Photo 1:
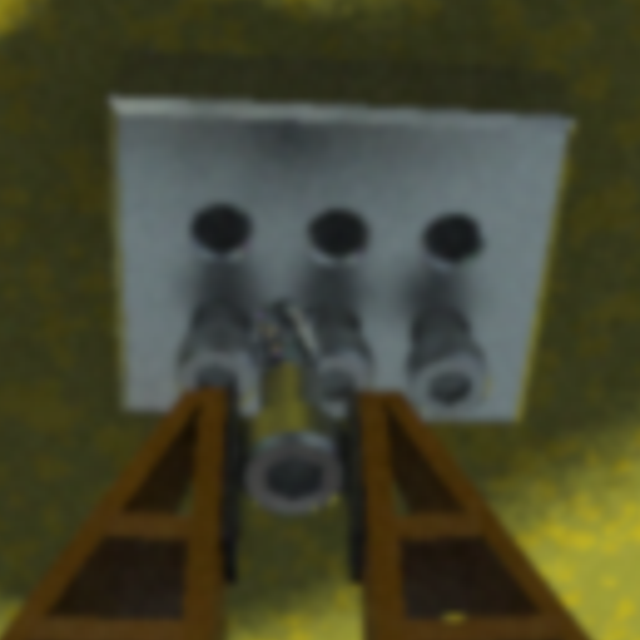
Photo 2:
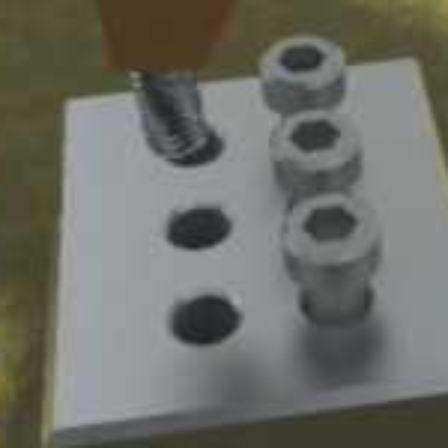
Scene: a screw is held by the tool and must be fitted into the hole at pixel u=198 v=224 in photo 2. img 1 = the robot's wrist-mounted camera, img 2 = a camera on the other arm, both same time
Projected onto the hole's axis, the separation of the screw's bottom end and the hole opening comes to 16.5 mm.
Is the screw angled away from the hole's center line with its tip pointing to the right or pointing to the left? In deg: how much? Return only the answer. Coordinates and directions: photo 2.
Right, 1°
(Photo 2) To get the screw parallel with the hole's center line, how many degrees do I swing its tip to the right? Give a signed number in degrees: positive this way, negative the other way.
-1
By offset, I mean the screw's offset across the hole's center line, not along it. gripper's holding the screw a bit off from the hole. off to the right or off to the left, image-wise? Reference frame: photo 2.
to the left
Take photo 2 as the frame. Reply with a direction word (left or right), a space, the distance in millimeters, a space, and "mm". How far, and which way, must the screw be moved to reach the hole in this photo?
right 1 mm
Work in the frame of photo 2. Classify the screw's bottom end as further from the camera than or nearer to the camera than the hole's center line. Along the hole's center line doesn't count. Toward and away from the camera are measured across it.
Nearer
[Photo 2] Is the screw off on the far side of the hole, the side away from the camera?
No
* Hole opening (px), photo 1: (338, 237)
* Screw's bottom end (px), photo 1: (286, 320)
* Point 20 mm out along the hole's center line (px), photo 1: (344, 346)
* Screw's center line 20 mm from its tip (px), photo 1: (292, 454)
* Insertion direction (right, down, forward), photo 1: [-0.05, -0.52, 0.85]
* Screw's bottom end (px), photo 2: (176, 139)
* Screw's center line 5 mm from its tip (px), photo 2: (168, 96)
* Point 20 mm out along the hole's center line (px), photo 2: (173, 73)
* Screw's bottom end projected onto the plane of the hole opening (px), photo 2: (198, 263)
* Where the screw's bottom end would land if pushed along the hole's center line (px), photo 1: (287, 232)
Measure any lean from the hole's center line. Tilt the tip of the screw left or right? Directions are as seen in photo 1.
Right
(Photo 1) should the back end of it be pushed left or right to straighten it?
left
